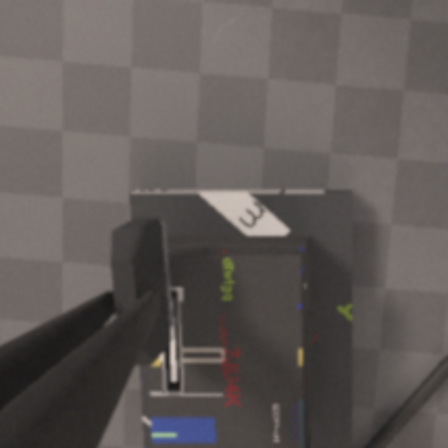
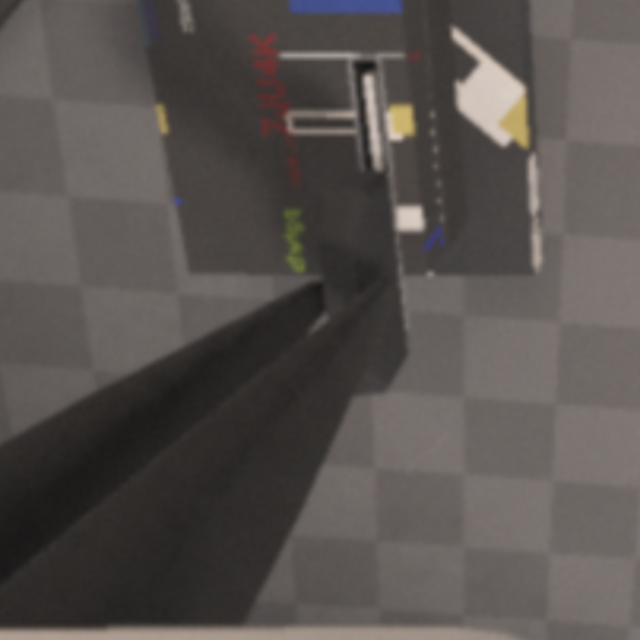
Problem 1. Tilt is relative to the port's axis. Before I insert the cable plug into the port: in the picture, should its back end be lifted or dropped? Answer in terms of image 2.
Dropped
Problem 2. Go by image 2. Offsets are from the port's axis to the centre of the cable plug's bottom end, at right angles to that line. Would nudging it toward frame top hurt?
No
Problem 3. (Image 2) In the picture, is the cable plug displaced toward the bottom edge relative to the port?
Yes
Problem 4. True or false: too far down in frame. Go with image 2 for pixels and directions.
True
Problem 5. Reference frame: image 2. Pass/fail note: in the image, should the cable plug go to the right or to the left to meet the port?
To the left
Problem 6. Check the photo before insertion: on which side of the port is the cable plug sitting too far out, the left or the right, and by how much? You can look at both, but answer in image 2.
The right, 1.2 mm
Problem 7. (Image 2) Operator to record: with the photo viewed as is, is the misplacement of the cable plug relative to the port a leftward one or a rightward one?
Rightward
